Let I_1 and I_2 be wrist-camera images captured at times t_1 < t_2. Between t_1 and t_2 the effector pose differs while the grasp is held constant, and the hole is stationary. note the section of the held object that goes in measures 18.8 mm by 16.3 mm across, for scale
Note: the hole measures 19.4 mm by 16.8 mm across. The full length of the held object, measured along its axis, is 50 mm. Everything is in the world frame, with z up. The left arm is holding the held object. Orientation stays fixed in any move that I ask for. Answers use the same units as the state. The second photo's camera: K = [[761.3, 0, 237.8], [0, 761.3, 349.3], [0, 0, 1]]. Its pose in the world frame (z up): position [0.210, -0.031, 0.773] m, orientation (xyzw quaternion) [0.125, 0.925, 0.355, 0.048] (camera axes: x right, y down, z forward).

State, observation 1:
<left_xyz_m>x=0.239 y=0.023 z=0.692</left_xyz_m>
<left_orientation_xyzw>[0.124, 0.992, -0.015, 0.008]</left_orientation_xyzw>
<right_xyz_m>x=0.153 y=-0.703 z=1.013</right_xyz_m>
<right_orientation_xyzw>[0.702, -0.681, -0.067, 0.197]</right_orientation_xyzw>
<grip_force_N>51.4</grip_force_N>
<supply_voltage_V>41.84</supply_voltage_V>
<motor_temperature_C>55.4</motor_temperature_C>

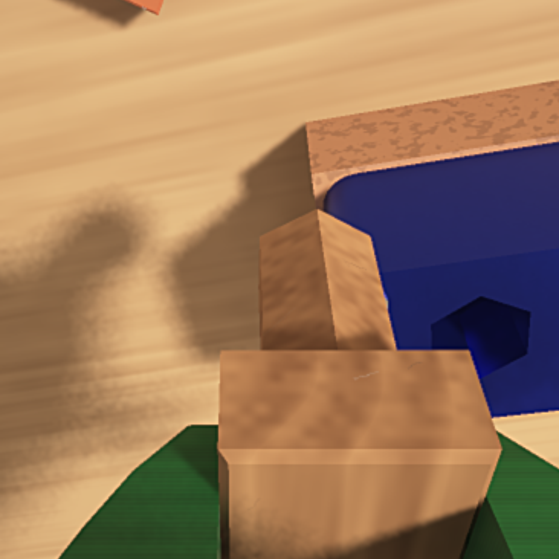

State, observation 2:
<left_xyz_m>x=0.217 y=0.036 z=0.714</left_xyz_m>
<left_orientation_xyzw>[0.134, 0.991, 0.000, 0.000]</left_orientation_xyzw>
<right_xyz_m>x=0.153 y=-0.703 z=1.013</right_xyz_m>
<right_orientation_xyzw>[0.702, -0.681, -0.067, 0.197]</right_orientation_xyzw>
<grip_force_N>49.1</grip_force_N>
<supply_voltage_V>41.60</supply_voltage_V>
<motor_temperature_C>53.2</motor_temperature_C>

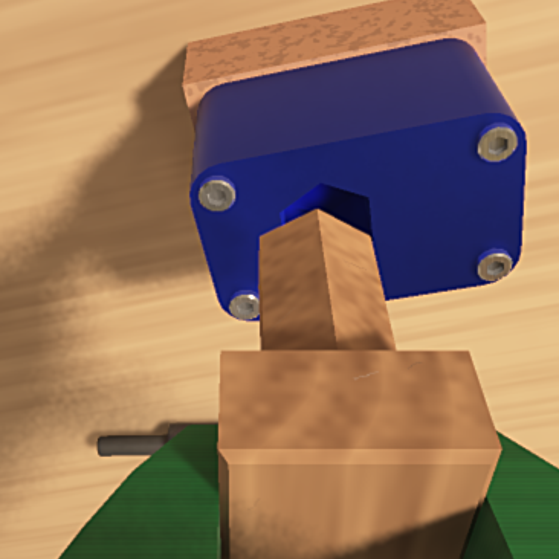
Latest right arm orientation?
[0.702, -0.681, -0.067, 0.197]

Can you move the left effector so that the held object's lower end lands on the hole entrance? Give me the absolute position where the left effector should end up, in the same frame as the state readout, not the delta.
x=0.215 y=0.050 z=0.685
